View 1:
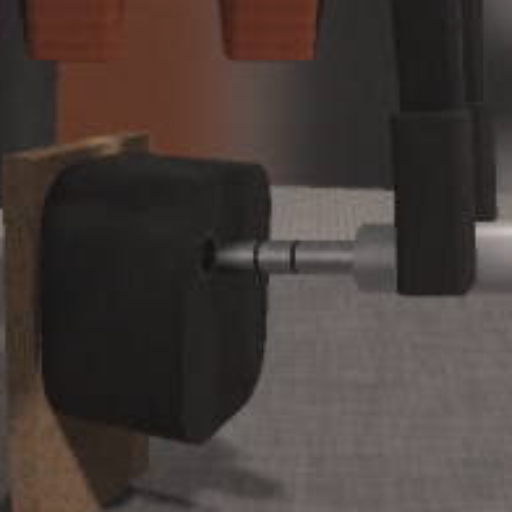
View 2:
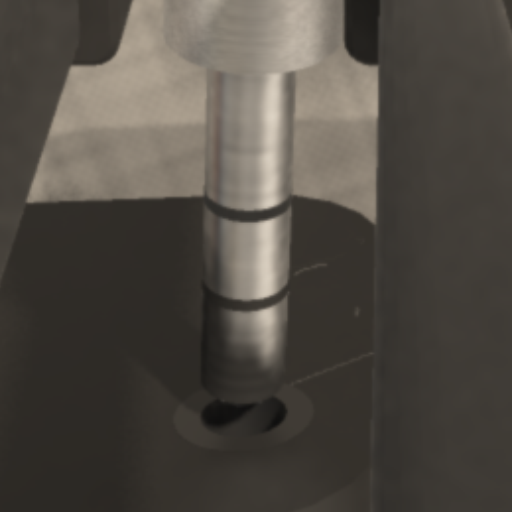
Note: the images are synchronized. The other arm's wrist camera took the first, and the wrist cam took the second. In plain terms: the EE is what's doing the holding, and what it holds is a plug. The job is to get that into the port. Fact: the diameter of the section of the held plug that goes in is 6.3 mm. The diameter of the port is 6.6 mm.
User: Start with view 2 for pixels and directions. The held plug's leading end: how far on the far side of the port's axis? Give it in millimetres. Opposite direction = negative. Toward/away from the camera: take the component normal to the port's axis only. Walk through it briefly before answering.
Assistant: View 2: tip at (242, 388), port at (243, 414)
View 1: tip at (218, 256), port at (208, 255)
Let g be the gap along the axis, d the offset away from view 2's camera, and s the offset to the right in view 2
s ≈ 0.0 mm
In view 2 it looks 1.9 mm out along the axis: 0.87 g + 0.49 d = 1.9
In view 1 it looks -0.1 mm across the axis (down is positive): 0.93 d + 0.36 s = -0.1
Solving: g = 2.2 mm, d = -0.1 mm
Answer: -0.1
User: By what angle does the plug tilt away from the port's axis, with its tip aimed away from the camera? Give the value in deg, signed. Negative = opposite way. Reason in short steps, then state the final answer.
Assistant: If it were straight, the plug would be seen about 61° from end-on
It's seen about 54° from end-on
Its rear end leans 61 - 54 = 7° toward the camera, so its tip points away from the camera
Answer: 7
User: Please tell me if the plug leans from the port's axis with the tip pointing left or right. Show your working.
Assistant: Tip at (242, 388)
30 mm back along its center line: (252, 32)
If it were straight, that would be at (218, 12)
The difference has a component of 32.2 px right
At about 14.09 px/mm, that's 32.2 / 14.09 = 2.3 mm
Its rear end leans asin(2.3 / 30) = 4° that way, so its tip points left
Answer: left
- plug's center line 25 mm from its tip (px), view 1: (339, 257)
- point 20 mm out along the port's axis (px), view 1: (305, 267)
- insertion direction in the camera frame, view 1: [-0.92, -0.05, 0.39]
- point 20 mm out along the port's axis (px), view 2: (228, 170)
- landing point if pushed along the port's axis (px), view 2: (244, 415)
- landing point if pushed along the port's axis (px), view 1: (208, 254)
